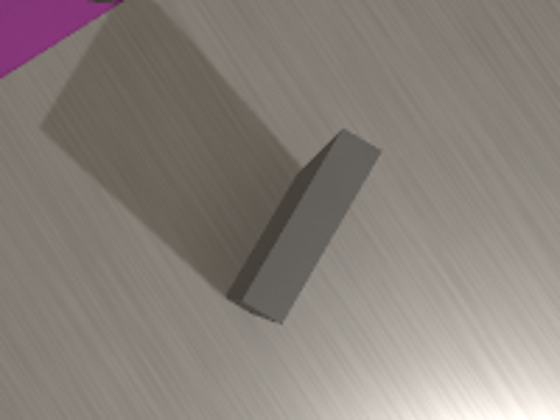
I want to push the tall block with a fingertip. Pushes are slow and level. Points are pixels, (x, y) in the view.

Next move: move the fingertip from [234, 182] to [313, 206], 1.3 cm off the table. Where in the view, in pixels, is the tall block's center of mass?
[290, 236]

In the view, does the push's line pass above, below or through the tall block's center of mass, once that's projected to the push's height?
Above it

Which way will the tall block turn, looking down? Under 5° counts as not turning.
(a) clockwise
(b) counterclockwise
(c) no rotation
a
